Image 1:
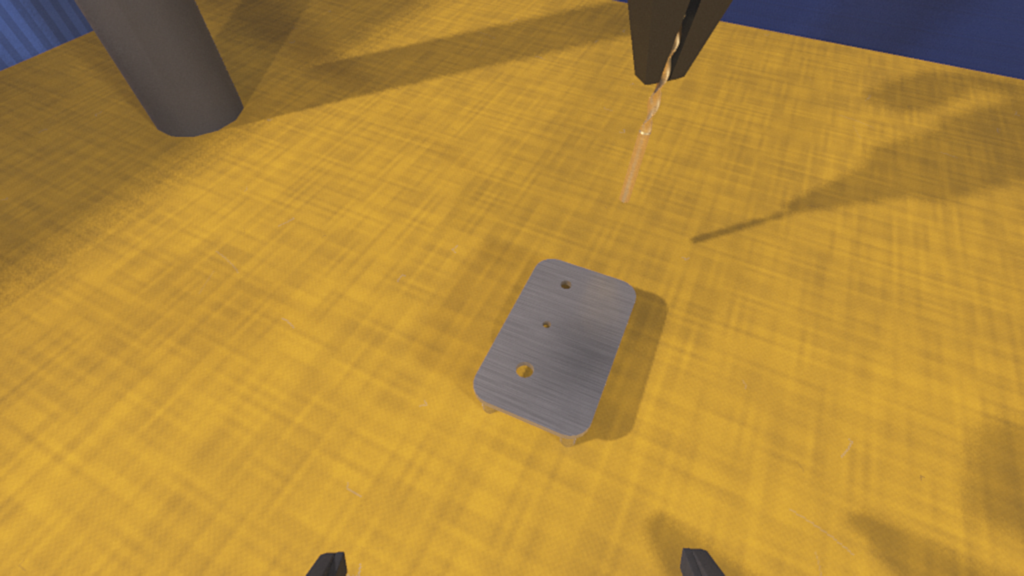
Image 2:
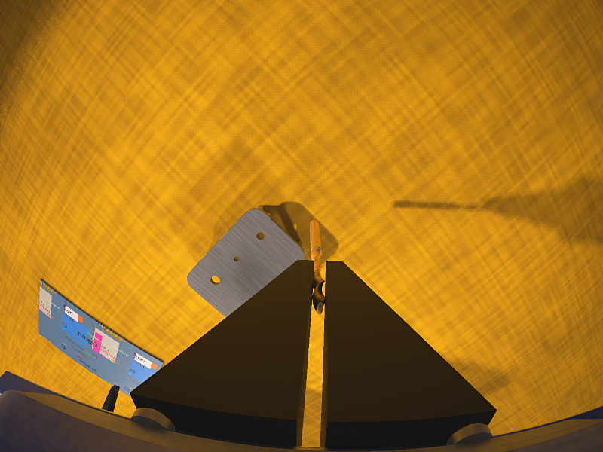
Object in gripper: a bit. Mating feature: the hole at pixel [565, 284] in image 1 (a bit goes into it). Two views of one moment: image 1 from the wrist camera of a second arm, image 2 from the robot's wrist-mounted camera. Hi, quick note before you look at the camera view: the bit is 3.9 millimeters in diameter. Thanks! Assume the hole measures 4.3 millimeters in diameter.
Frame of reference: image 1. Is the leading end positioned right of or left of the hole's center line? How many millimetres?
15.1 mm right

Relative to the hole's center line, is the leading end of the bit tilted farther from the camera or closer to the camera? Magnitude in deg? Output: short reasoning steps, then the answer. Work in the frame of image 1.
Leading end at [624, 200]
30 mm back along its center line: [645, 129]
If it were straight, that would be at [641, 129]
The difference has a component of 1.6 px farther from the camera
At about 1.73 px/mm, that's 1.6 / 1.73 = 0.9 mm
Its back end leans asin(0.9 / 30) = 2° that way, so its leading end points closer to the camera
=> 2° closer

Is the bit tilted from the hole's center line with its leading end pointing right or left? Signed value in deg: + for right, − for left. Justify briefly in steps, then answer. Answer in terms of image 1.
Leading end at [624, 200]
30 mm back along its center line: [645, 129]
If it were straight, that would be at [641, 129]
The difference has a component of 4.5 px right
At about 3.12 px/mm, that's 4.5 / 3.12 = 1.4 mm
Its back end leans asin(1.4 / 30) = 3° that way, so its leading end points left
=> -3

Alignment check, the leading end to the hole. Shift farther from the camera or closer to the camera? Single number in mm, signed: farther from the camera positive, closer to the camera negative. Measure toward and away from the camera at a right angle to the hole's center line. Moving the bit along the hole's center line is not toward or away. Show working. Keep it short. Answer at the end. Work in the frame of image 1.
Image 1: leading end at [624, 200], hole at [565, 284]
Image 2: leading end at [314, 224], hole at [260, 236]
Let g be the gap along the axis, d the offset away from image 1's camera, and s the offset to the right in image 1
s ≈ 15.1 mm
In image 1 it looks 34.6 mm out along the axis: 0.63 g + 0.77 d - 0.05 s = 34.6
In image 2 it looks -15.3 mm out along the axis: 0.41 g - 0.91 d + 0.12 s = -15.3
Solving: g = 21.4 mm, d = 28.4 mm
=> -28.4
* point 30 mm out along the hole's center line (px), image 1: [574, 227]
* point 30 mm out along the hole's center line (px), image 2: [247, 260]
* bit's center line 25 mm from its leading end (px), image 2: [315, 246]
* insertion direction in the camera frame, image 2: [0.07, -0.33, 0.94]
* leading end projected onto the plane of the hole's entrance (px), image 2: [315, 210]
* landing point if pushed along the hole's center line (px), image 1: [614, 239]

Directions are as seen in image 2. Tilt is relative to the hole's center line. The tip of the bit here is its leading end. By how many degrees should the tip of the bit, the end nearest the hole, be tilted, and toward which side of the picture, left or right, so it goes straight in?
3° to the right

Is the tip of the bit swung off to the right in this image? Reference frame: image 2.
No.
